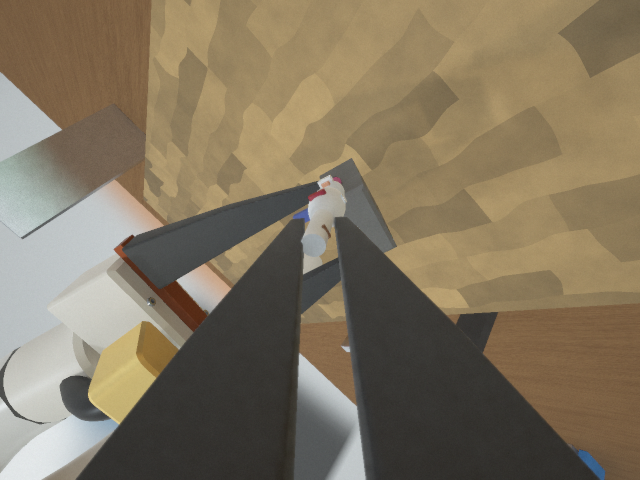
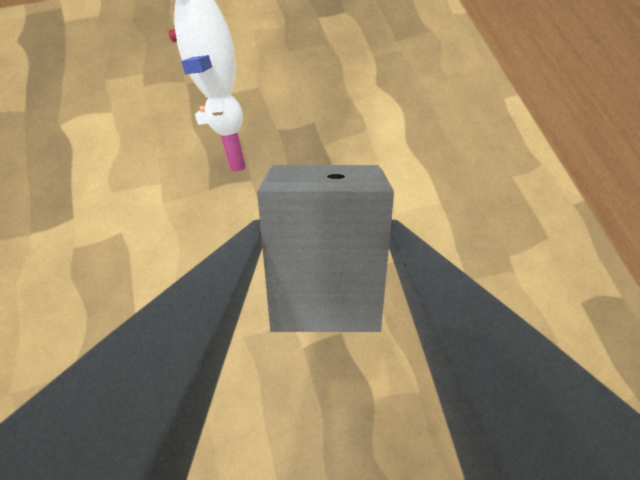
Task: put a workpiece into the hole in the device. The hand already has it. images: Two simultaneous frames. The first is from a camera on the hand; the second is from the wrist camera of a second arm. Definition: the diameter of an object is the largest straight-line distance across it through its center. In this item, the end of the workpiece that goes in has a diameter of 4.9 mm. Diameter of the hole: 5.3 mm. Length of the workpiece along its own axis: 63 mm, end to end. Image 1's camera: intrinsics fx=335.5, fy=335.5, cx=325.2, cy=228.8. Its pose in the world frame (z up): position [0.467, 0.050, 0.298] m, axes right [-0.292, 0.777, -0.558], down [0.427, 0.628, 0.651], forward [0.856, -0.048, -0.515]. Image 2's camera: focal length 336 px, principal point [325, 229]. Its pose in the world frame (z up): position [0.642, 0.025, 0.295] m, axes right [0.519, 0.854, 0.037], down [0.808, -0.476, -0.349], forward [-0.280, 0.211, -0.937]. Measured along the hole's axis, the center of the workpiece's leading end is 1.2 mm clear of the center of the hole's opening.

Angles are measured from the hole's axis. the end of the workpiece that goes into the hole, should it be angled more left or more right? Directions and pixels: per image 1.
left
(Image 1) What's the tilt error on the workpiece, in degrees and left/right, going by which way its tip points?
9° right
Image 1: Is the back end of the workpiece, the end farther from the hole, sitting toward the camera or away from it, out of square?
Toward the camera
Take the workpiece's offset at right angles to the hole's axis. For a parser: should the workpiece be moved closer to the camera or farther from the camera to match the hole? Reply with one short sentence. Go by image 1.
It should be moved farther from the camera.
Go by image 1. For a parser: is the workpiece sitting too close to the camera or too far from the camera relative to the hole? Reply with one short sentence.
It is too close to the camera.
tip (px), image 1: [336, 182]
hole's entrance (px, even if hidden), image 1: [357, 236]
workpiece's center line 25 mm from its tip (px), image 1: [329, 200]
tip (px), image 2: [238, 168]
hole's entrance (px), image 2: [336, 176]
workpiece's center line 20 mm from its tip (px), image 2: [220, 99]
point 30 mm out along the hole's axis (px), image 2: [337, 62]
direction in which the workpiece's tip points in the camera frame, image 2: [0.10, 0.83, 0.55]
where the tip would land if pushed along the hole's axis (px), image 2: [238, 172]
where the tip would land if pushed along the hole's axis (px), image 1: [336, 181]
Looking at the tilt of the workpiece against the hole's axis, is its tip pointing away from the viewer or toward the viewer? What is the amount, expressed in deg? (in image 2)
7 degrees away
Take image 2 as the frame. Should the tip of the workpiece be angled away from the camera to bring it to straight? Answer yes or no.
no
